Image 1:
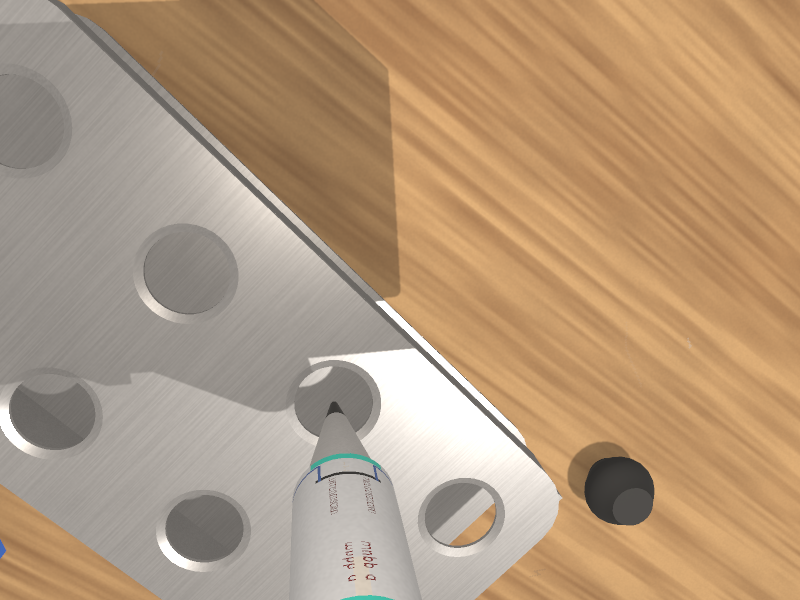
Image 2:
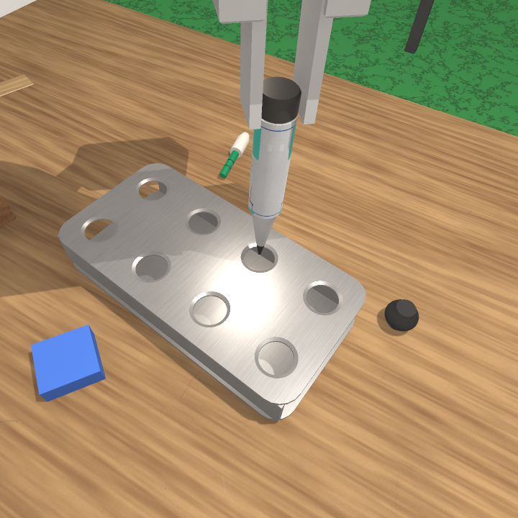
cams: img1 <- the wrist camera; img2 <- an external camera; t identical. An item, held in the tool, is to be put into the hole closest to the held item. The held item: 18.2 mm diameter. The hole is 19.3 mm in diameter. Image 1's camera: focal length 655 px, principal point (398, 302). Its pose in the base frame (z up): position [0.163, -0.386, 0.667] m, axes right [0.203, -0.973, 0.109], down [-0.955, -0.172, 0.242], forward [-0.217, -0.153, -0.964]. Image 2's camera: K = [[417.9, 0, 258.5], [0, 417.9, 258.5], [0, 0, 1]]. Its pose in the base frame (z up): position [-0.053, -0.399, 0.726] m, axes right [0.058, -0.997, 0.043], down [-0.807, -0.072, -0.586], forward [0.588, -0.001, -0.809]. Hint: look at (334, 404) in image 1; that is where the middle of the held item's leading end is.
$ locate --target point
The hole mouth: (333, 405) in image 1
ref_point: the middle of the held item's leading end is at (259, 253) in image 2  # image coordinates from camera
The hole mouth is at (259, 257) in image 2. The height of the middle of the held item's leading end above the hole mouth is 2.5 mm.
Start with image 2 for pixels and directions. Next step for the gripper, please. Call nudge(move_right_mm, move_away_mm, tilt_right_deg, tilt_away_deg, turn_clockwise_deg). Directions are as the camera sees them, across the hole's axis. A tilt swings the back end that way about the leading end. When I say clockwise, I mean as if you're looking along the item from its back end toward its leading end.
nudge(0.2, -1.1, -2, 0, 0)
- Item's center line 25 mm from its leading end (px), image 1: (339, 453)
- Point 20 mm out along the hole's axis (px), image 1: (335, 441)
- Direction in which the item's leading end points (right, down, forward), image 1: [-0.14, -0.25, 0.96]
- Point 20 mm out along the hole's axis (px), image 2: (260, 237)
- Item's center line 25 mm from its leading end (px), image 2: (262, 227)
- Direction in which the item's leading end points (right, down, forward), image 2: [-0.07, 0.59, 0.81]
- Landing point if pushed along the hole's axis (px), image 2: (259, 255)
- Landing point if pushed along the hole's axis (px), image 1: (333, 400)
